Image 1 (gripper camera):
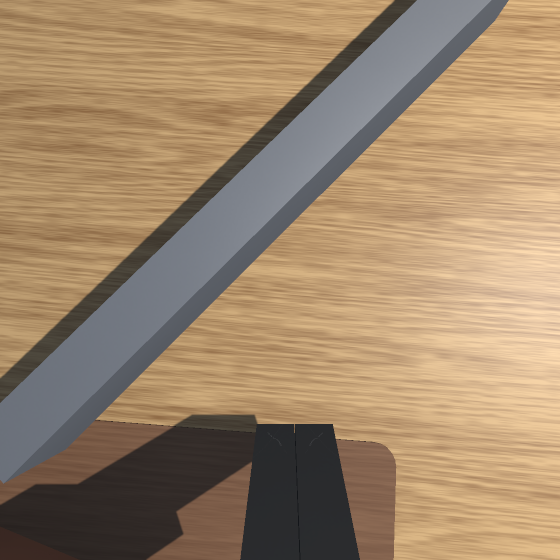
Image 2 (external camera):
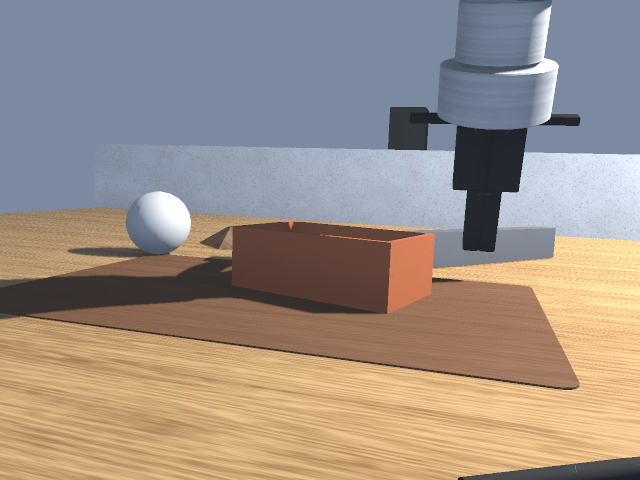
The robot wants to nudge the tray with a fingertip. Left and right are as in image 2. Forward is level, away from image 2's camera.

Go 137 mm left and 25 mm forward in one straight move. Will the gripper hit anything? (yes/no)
yes
